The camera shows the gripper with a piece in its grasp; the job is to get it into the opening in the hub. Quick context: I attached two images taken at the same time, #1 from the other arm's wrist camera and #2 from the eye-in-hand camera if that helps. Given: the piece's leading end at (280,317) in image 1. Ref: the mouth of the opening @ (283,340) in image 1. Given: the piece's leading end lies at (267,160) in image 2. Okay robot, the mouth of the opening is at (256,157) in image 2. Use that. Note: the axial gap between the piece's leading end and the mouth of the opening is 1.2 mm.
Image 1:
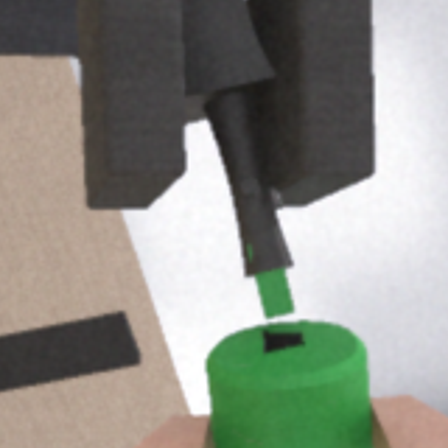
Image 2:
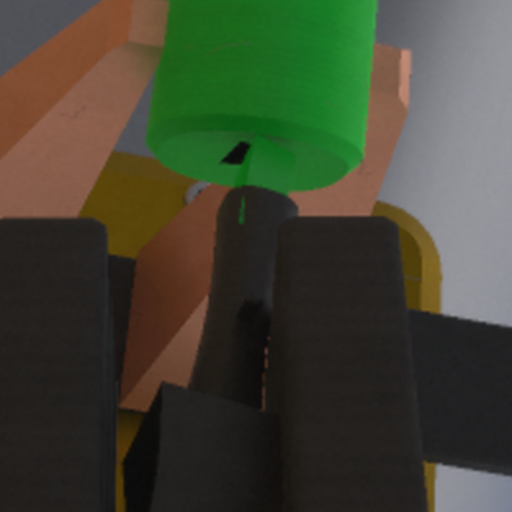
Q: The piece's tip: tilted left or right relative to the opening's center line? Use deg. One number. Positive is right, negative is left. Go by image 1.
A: 8
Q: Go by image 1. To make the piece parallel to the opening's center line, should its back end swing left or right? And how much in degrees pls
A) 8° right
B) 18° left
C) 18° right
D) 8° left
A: A
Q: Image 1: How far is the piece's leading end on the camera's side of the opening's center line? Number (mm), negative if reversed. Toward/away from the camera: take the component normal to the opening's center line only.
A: -3.8
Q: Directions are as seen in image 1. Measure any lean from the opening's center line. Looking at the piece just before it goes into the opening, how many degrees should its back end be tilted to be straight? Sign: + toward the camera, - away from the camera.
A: +19°
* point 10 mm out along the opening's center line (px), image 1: (274,243)
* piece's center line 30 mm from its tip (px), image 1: (211,30)
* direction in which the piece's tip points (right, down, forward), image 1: [0.24, 0.97, 0.06]
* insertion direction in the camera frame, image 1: [0.09, 0.92, 0.38]
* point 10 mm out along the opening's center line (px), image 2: (241,289)
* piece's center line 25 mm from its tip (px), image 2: (207,480)
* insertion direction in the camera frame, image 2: [0.13, -0.92, 0.38]
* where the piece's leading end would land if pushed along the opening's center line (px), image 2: (269,144)
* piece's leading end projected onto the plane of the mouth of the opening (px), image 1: (281,328)
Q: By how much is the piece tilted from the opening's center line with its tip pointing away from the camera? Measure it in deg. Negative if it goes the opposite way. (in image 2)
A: 20
